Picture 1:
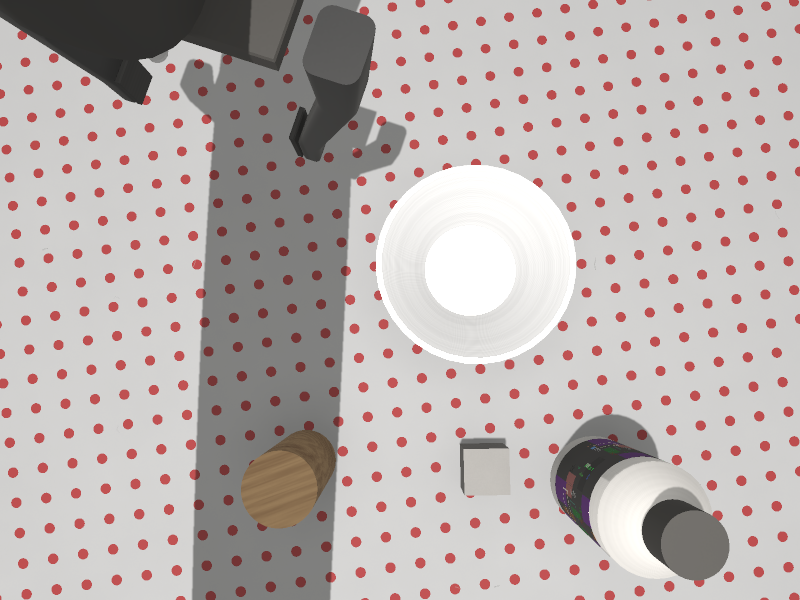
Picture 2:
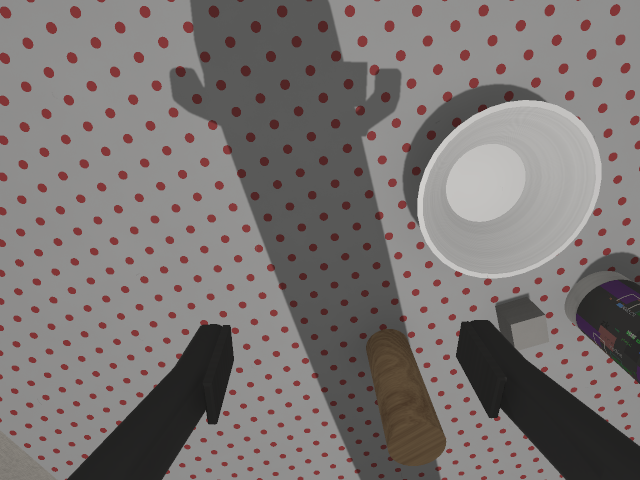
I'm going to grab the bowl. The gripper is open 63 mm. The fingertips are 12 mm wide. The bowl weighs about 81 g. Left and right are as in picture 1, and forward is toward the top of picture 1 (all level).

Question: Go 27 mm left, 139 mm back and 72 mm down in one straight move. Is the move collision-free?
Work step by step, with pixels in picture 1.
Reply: Path of the gripper's tip: [225, 116] to [198, 456]
Height above the table: 183 mm to 111 mm
Nothing is in the way.
Answer: Yes
